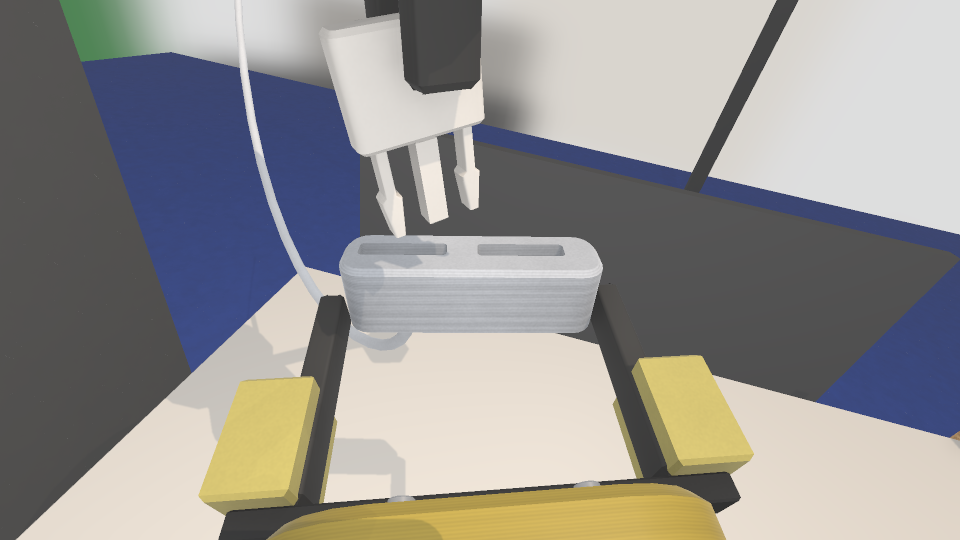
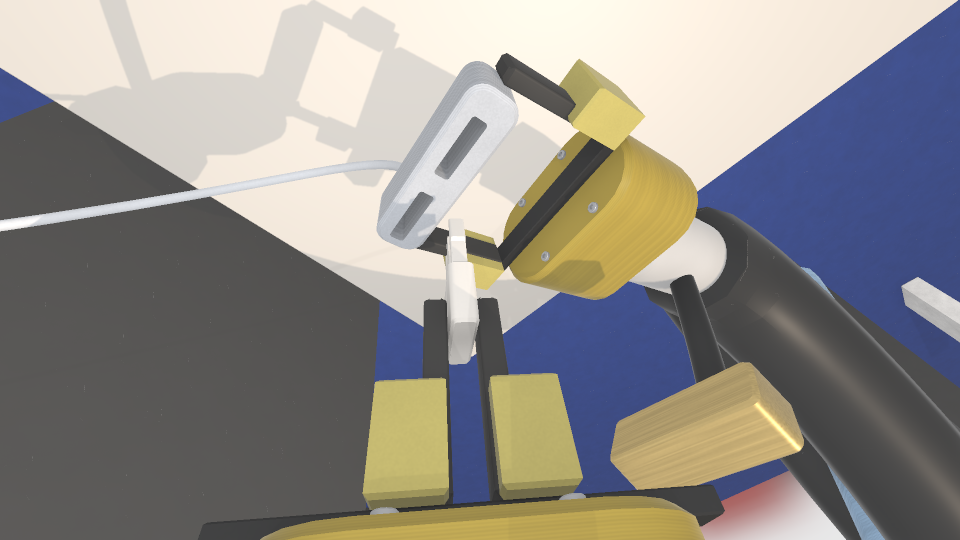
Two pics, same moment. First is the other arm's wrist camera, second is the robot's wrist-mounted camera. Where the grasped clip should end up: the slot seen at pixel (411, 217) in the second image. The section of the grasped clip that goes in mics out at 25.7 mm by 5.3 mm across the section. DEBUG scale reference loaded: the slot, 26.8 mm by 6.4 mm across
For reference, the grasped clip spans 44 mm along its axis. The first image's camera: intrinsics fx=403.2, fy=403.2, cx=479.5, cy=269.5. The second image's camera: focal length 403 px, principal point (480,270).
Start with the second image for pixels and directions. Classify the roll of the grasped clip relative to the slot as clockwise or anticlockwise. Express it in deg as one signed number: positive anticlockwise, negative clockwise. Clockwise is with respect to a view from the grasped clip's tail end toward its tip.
29
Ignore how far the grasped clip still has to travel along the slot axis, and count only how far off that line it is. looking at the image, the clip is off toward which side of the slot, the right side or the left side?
the right side
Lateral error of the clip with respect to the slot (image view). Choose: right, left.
Right
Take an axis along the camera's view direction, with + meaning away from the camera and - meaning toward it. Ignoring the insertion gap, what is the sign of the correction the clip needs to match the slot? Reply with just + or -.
+
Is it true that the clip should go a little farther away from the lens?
Yes
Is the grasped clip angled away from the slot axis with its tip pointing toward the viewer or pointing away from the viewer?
Toward
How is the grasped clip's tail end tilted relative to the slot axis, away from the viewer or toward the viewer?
Away
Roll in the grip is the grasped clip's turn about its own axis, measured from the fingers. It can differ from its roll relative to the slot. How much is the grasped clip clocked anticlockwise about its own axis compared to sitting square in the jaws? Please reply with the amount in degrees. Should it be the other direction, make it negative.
-3
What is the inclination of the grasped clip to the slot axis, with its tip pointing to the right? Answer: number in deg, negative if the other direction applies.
-1
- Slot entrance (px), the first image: (403,248)
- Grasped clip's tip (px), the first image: (435,217)
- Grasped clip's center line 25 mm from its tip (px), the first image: (418,119)
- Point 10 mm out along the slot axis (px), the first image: (400,220)
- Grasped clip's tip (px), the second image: (453,240)
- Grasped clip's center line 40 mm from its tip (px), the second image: (460,333)
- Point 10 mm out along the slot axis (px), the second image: (410,232)
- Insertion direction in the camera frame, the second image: [-0.08, -0.70, 0.71]
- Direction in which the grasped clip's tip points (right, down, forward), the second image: [-0.09, -0.79, 0.61]
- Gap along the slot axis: 18.1 mm
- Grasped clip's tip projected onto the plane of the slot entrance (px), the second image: (452,211)
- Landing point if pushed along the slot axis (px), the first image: (437,274)
